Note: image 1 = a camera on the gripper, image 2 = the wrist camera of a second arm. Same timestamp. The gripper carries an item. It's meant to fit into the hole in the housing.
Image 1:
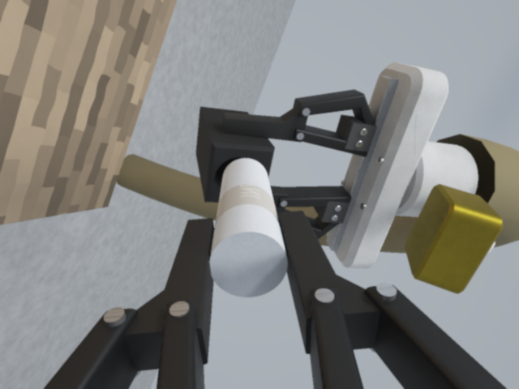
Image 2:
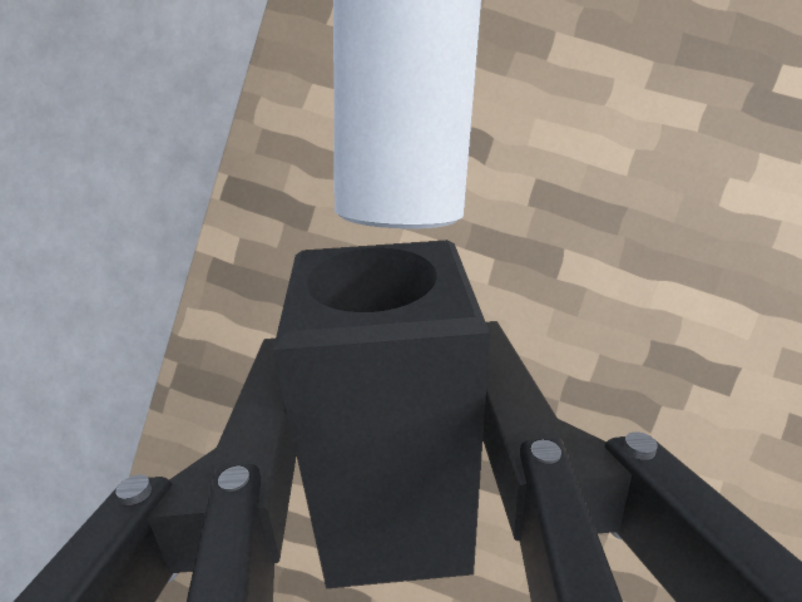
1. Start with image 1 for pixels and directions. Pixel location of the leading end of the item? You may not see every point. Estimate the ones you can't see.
(245, 179)
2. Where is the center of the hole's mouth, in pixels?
(237, 178)
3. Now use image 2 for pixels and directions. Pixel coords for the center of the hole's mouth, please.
(371, 276)
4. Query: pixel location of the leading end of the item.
(398, 217)
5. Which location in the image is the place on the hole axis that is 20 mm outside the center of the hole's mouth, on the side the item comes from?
(363, 181)
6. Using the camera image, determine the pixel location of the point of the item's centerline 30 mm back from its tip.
(405, 40)
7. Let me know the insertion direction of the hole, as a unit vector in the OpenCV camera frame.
[0.05, 0.85, 0.52]
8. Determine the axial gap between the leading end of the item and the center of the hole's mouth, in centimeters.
1.30 cm
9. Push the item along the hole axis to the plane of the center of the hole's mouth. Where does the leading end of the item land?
(401, 276)
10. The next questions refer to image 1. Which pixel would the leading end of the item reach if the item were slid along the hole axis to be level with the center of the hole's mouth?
(240, 169)
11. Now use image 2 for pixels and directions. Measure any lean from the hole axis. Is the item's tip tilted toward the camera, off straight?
Yes.
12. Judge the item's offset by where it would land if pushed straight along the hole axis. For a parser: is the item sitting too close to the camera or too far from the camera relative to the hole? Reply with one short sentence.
It is too close to the camera.
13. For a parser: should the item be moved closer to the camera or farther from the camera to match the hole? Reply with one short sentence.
It should be moved farther from the camera.
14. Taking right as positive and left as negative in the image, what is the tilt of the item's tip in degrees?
-5°
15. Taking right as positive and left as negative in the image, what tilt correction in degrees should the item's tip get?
5°
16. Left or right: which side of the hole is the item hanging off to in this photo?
right
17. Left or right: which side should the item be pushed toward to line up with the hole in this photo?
left
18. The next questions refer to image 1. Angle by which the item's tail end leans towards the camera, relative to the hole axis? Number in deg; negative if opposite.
11
